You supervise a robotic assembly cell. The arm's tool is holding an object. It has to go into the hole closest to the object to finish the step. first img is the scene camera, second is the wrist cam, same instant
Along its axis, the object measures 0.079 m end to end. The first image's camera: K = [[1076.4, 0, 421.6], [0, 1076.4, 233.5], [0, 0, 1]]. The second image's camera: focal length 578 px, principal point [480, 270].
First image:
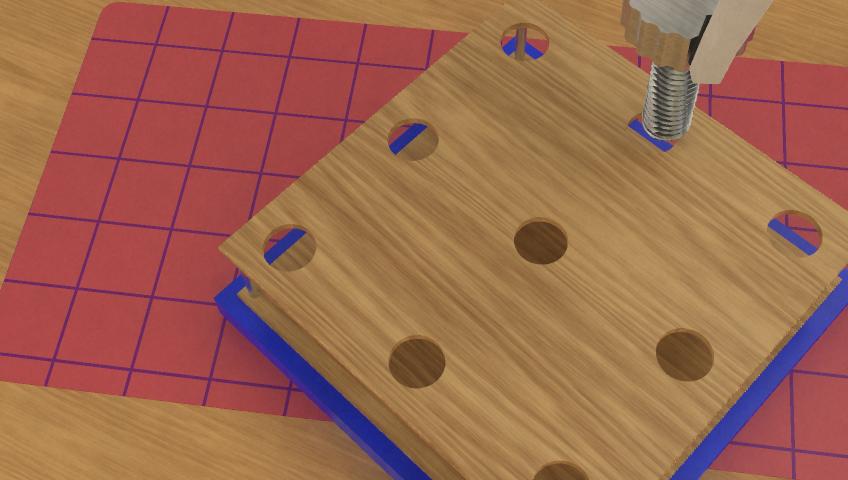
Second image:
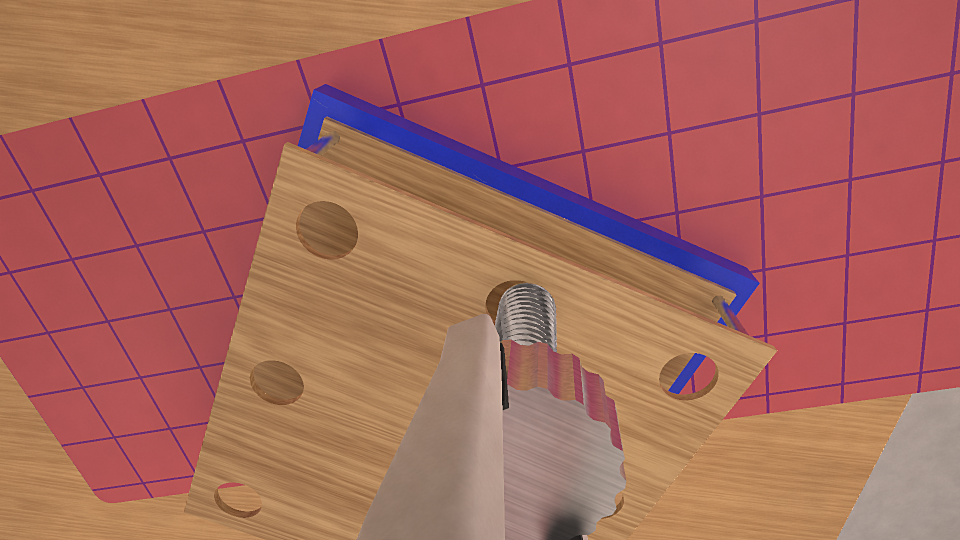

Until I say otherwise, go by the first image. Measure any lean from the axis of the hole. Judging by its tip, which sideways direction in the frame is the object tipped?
Right
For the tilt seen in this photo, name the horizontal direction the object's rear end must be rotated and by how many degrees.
Right, 2.7°
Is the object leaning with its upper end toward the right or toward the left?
Its upper end is leaning toward the left.
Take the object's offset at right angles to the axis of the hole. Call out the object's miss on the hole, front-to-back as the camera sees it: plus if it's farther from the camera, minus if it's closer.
+2.7 mm
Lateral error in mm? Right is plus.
4.1 mm
